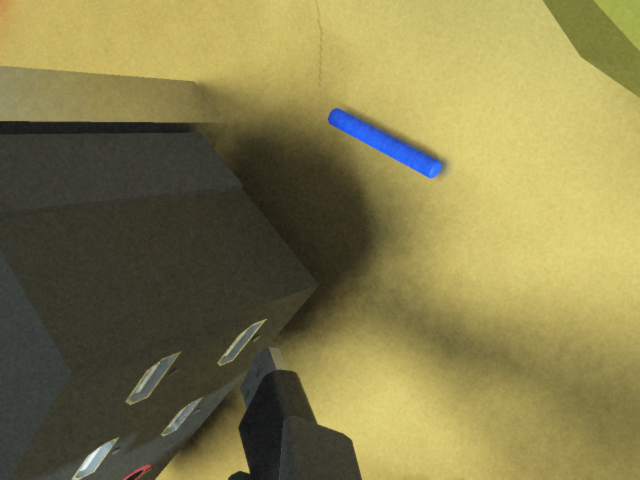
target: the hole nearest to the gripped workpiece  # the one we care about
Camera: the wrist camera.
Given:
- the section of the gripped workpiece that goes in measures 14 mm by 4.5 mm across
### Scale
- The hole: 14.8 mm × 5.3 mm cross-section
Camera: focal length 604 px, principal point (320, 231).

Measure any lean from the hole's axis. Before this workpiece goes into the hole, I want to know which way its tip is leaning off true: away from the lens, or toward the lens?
Away from the lens
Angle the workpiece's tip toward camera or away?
toward
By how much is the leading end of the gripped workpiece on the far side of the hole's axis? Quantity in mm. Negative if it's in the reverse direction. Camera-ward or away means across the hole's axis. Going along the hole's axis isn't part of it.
-0.3
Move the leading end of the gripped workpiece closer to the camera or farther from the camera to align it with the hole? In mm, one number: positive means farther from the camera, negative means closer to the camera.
0.3
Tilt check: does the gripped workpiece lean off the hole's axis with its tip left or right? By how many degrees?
right, 12 degrees
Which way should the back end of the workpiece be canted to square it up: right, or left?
It should be canted right.
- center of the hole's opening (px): (238, 344)
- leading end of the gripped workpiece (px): (257, 371)
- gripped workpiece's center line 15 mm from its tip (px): (275, 424)
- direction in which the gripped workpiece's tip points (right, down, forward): [-0.31, -0.51, 0.80]
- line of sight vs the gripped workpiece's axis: 46 degrees
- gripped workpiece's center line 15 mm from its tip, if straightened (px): (298, 428)
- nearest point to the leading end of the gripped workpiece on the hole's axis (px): (257, 371)
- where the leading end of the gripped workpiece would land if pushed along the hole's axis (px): (238, 344)
